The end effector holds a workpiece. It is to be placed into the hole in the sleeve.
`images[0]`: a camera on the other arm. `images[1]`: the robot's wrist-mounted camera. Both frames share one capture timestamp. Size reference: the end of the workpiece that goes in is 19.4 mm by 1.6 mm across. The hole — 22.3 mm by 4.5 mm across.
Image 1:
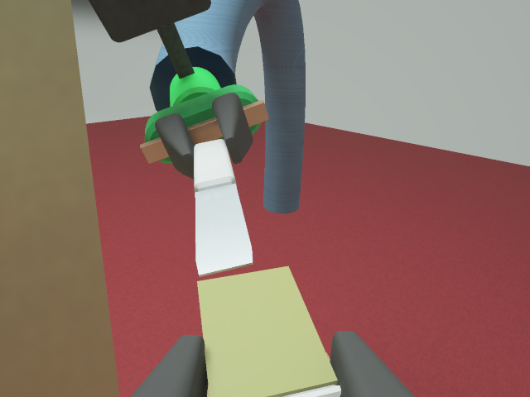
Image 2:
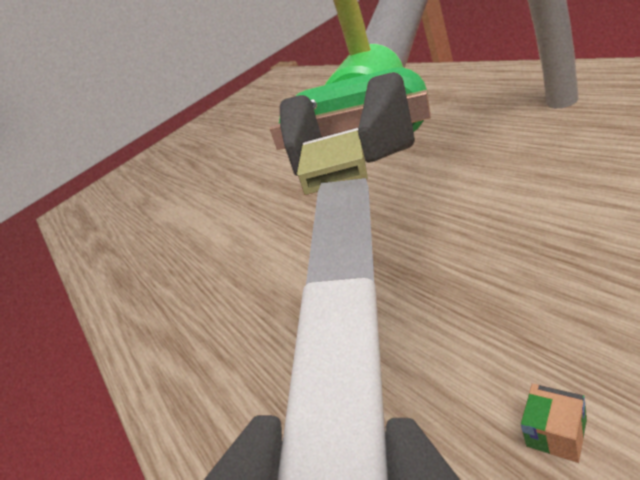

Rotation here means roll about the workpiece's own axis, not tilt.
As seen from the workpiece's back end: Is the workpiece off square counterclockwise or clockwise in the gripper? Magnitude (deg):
counterclockwise, 8 deg
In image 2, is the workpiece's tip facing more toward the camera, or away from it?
away
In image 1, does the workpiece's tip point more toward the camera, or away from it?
toward
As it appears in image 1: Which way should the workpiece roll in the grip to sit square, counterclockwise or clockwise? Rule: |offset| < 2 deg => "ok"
counterclockwise
